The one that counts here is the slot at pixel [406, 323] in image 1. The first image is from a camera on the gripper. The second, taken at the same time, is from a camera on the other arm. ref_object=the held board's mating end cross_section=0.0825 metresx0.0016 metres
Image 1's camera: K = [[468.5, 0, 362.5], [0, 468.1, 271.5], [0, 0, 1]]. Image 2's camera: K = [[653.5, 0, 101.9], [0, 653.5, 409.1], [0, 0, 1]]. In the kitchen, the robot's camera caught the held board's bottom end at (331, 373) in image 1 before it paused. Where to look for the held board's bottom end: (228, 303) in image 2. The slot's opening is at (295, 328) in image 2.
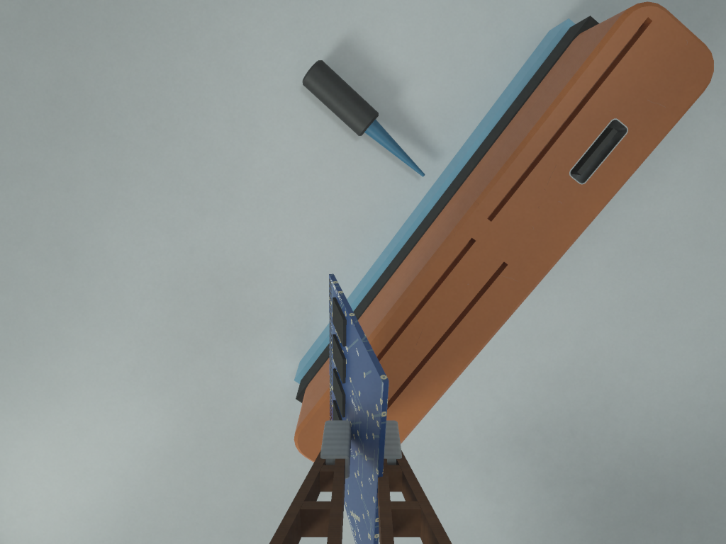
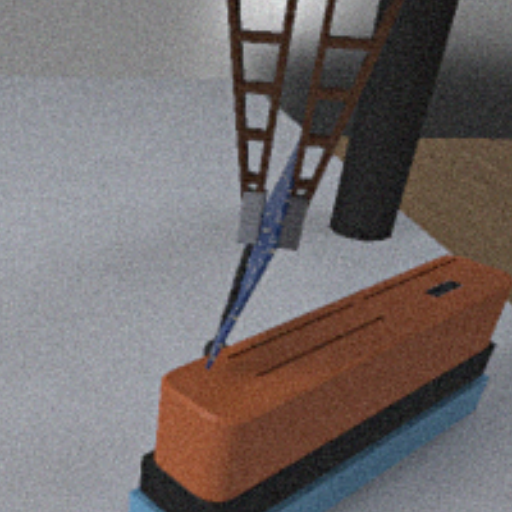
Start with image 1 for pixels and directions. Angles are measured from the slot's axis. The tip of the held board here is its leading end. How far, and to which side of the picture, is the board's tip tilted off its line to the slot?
16° to the left

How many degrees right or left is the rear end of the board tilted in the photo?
16° right.

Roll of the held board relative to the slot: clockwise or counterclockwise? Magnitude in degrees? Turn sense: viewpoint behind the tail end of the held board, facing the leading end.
Counterclockwise, 36 deg

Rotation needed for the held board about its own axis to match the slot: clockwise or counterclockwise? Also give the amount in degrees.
Clockwise, 36 deg

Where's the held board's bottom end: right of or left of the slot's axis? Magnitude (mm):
Left, 29.0 mm

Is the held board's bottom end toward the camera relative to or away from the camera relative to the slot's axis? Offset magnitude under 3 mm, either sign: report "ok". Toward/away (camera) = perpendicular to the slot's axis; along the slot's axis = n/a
Away

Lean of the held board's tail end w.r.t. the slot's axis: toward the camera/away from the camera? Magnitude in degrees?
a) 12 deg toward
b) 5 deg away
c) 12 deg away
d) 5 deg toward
c

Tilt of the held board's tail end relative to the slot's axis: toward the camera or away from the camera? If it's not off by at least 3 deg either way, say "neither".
Away
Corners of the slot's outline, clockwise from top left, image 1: (469, 240), (473, 243), (349, 398), (345, 395)
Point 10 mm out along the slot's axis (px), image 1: (408, 333)
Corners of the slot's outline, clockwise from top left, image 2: (228, 356), (349, 303), (353, 305), (232, 358)
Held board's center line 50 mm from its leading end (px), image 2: (283, 199)
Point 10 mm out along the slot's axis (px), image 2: (299, 307)
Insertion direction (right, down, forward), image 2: [-0.02, 0.81, 0.59]
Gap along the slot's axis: 14.3 mm
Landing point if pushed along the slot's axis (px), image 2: (223, 333)
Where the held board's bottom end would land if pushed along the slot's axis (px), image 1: (334, 356)
